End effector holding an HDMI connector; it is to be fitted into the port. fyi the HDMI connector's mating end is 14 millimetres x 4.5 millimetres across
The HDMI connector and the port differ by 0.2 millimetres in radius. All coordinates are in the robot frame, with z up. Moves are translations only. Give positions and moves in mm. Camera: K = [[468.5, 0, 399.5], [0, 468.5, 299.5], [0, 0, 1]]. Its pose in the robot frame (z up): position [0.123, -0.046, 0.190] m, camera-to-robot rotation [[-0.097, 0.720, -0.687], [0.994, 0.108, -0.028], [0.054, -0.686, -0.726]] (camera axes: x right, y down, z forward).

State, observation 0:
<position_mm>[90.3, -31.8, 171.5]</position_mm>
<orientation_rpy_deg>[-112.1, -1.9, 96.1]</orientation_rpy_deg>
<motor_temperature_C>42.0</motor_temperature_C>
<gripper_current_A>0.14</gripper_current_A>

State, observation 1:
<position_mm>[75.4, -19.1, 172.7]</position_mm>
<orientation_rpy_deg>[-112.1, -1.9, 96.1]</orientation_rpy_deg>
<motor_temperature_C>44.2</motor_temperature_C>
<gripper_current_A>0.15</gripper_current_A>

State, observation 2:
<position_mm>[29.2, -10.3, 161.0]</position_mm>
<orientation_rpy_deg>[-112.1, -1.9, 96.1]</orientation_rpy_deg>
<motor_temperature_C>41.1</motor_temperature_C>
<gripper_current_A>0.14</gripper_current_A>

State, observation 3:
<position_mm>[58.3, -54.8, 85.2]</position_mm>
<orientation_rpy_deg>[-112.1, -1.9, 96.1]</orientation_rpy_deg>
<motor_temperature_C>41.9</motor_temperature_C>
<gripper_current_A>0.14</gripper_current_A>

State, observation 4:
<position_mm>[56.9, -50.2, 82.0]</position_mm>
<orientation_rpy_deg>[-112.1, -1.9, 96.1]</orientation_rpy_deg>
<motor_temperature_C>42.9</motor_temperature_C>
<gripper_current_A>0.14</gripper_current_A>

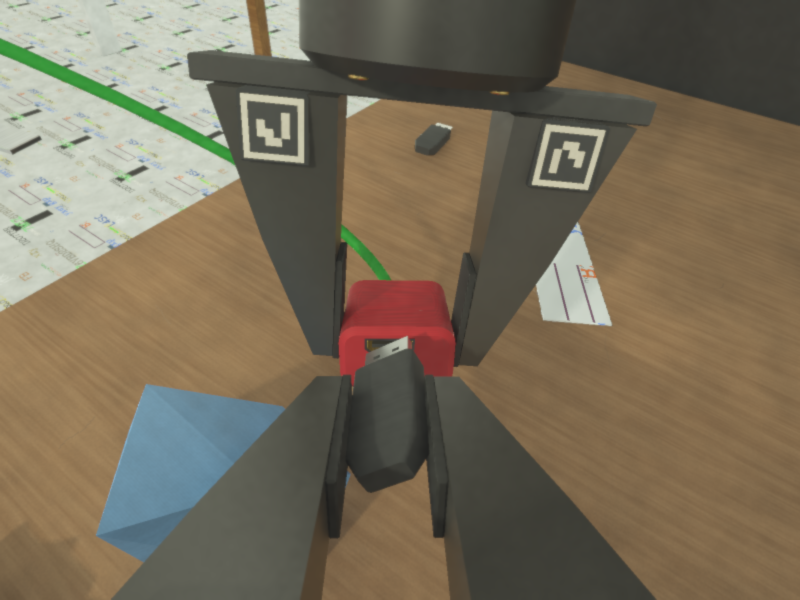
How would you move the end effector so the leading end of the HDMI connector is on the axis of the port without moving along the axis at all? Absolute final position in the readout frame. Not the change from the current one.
[58.3, -50.1, 78.1]

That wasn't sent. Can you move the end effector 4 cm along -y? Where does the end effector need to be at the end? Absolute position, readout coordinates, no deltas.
[56.9, -90.2, 82.0]

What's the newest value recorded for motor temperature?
42.9 C

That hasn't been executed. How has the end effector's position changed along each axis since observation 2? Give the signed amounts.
[27.7, -39.9, -79.0]
